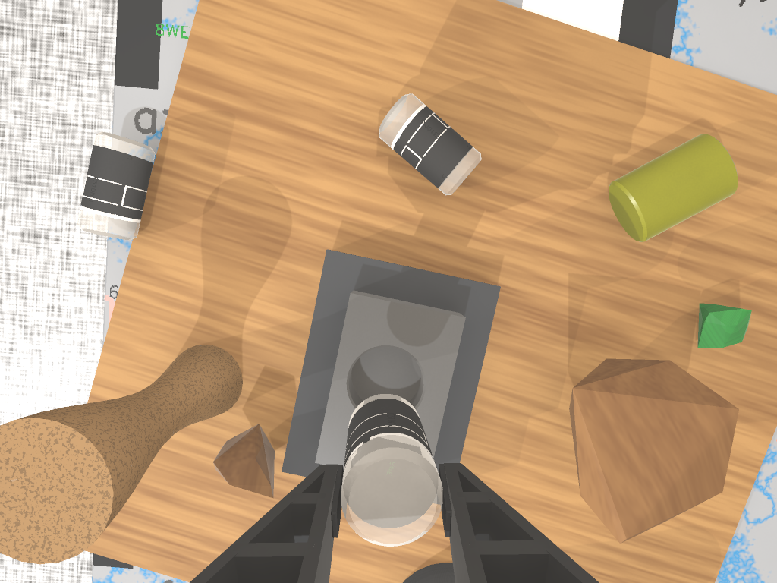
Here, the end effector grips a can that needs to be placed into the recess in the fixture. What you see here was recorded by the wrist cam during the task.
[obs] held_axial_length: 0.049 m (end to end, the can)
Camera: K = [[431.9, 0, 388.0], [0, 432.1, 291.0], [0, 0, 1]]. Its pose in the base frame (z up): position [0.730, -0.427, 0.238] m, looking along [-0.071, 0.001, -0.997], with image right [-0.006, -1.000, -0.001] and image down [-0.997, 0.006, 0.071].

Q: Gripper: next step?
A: Tilt the can's rear end 3° to the left, pivoting on its leading end. Then slide it straight in.
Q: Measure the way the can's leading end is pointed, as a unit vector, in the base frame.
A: [0.00, 0.05, -1.00]
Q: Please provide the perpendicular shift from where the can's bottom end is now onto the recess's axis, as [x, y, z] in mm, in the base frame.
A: [3.0, -0.2, 0.0]
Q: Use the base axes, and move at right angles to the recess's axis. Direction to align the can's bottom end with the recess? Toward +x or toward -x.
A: +x
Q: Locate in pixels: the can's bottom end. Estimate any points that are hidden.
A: [384, 427]
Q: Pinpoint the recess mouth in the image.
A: [386, 384]
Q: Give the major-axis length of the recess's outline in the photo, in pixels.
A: 75
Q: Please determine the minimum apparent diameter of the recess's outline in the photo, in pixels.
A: 73
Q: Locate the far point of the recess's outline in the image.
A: [385, 421]
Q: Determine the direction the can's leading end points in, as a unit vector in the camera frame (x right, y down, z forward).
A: [-0.05, -0.07, 1.00]
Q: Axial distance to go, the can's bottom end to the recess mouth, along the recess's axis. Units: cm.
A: 4.47 cm
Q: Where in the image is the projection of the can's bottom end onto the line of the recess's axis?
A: [385, 419]
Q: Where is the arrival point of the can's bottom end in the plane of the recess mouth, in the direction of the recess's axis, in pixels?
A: [385, 390]
